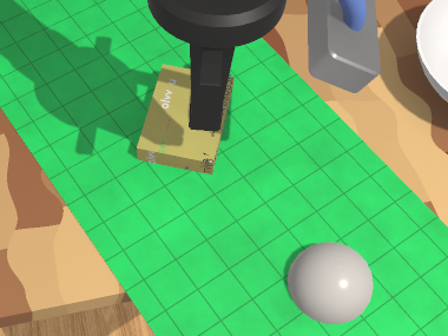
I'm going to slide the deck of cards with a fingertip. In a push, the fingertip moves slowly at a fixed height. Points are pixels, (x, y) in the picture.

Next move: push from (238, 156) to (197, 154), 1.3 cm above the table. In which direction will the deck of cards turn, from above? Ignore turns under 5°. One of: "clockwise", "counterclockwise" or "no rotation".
clockwise
